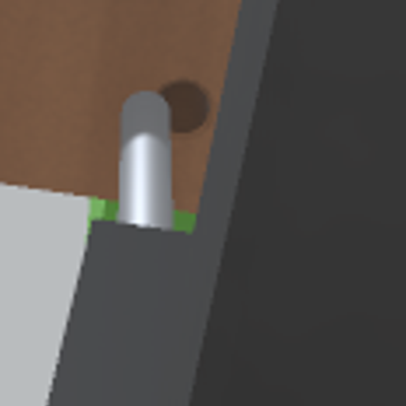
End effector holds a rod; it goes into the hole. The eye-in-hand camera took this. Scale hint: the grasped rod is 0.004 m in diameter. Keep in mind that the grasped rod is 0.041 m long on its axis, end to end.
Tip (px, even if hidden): (145, 110)
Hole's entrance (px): (182, 110)
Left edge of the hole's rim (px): (154, 111)
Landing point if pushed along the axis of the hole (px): (145, 106)
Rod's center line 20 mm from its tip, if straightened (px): (145, 220)

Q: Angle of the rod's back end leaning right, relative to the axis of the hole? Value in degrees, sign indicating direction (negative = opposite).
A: 0

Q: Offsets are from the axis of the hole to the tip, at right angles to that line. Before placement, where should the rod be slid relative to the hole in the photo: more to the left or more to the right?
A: It should be slid more to the right.

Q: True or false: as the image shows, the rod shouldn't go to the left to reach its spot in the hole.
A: True

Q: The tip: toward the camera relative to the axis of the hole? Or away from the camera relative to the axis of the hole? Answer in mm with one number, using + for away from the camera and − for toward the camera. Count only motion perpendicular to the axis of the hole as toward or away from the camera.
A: -0.5
